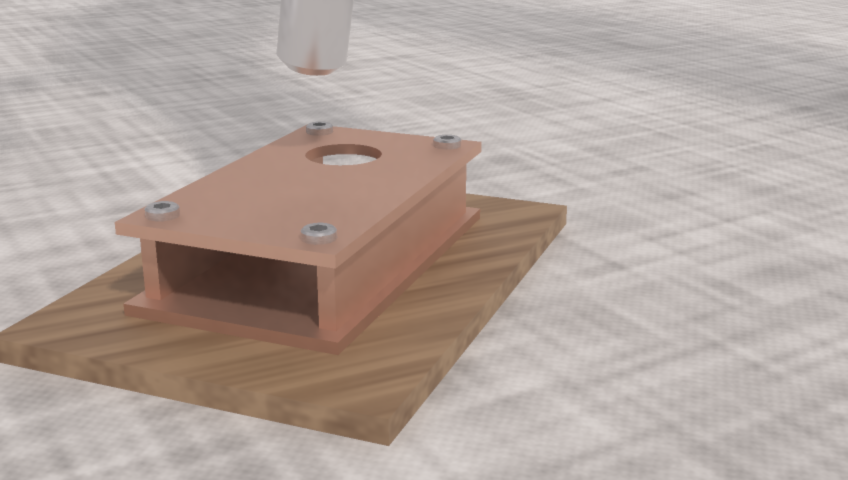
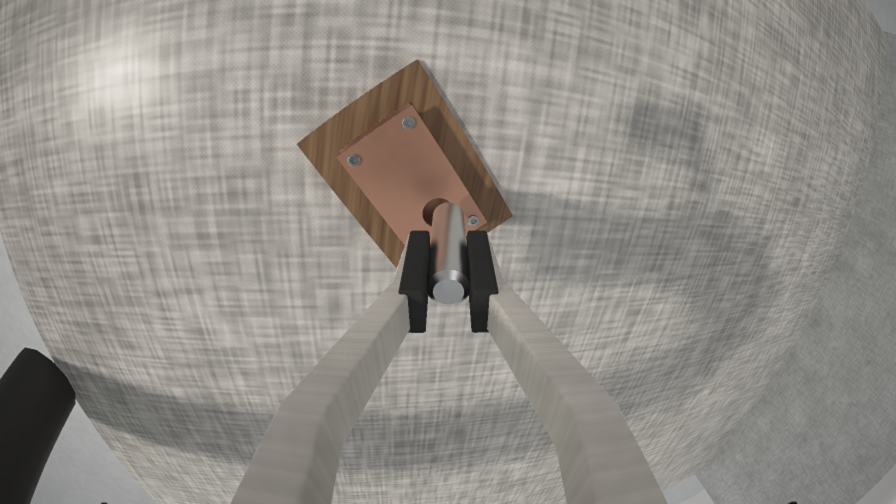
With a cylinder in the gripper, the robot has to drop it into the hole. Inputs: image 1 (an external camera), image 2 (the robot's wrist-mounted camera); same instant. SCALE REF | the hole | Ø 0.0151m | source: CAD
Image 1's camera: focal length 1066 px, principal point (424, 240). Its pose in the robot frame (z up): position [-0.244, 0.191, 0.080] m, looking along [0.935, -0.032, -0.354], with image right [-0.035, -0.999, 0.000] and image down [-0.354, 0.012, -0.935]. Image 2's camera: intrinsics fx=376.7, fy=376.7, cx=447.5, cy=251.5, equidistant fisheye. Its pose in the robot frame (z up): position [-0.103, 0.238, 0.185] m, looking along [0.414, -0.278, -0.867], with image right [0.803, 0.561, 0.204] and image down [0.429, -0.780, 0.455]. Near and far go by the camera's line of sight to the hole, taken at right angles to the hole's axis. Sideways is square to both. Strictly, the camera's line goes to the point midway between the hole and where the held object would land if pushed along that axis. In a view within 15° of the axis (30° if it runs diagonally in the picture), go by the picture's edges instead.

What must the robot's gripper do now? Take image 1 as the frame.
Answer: Swing the cylinder's tail end 8° left and 9° away from the camera, pivoting on its tip. Move the cylinder 5.8 mm right and 2.1 mm away from the camera. Then push it straight in.
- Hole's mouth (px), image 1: (343, 154)
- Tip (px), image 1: (310, 66)
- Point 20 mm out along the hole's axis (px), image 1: (340, 53)
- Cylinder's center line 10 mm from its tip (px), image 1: (315, 15)
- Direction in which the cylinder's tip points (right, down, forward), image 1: [-0.15, 0.86, 0.48]
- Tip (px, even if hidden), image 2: (448, 215)
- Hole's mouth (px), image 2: (438, 213)
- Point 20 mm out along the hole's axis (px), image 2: (446, 230)
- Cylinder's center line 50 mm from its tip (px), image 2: (448, 280)
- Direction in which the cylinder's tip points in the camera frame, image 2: [0.00, -0.49, 0.87]
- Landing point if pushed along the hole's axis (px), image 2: (440, 201)
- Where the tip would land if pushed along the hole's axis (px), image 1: (314, 158)

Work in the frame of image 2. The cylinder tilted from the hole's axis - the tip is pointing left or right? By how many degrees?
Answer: Right, 11°

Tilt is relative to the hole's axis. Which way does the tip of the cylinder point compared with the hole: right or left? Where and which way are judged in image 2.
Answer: Right
